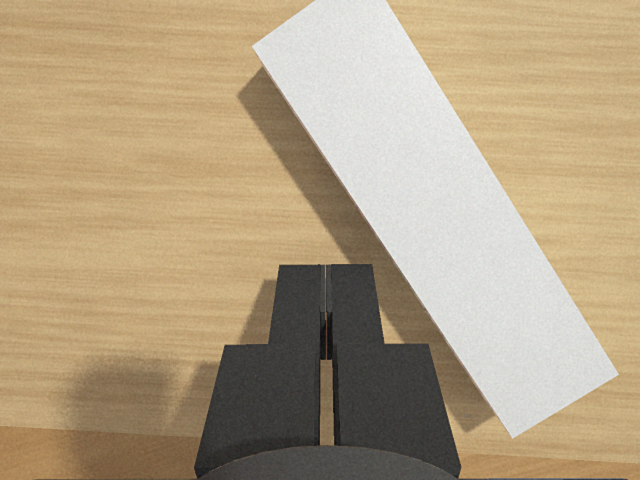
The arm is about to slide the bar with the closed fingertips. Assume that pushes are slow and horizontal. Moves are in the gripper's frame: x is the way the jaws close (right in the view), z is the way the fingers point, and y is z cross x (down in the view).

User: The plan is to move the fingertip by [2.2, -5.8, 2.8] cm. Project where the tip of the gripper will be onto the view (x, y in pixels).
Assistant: [389, 98]

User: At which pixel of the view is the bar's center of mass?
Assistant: [434, 214]

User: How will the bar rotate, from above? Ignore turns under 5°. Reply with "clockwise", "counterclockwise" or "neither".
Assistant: clockwise

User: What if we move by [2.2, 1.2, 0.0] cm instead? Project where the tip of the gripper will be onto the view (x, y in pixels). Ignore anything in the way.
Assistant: [385, 312]

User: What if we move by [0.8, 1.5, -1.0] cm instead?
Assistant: [347, 339]
